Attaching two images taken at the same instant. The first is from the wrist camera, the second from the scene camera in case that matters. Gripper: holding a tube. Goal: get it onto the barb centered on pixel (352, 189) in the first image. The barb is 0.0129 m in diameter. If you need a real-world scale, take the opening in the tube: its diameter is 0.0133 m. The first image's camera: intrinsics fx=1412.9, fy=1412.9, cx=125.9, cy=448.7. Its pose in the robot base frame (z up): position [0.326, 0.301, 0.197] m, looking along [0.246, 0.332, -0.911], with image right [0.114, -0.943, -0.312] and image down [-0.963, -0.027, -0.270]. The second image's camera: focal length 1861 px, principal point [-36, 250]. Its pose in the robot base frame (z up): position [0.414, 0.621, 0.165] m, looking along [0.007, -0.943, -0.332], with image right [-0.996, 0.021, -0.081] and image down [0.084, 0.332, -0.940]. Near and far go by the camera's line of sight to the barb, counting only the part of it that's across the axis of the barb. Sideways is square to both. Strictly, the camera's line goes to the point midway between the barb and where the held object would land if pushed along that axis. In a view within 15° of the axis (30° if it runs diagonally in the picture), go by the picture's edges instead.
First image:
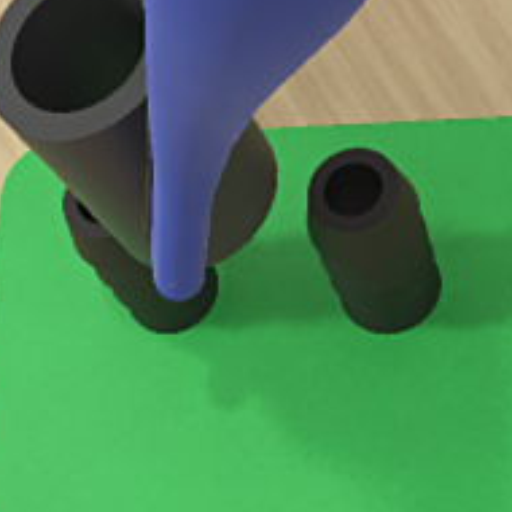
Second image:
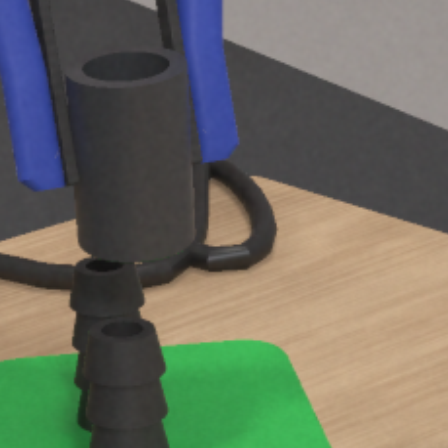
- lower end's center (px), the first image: [194, 191]
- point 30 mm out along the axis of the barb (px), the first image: [296, 41]
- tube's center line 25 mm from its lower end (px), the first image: [95, 66]
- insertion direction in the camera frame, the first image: [0.31, 0.27, 0.91]
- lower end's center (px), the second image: [136, 238]
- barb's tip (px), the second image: [104, 264]
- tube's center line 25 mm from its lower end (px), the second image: [127, 88]
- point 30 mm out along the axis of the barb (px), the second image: [94, 90]
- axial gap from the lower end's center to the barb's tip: 9.4 mm
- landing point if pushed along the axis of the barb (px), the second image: [139, 294]
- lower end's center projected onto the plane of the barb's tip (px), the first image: [217, 228]

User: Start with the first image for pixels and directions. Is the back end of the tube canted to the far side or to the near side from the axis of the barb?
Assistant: far side

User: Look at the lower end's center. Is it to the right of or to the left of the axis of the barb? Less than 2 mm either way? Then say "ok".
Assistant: left

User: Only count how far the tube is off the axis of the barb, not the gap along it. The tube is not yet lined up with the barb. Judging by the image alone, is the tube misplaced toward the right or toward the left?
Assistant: Toward the left

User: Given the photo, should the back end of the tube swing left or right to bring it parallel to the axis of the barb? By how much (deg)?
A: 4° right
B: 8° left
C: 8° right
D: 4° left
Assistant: A

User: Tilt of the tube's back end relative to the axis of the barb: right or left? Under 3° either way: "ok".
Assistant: left

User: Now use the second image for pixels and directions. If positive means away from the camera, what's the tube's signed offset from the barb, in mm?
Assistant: -14.4 mm
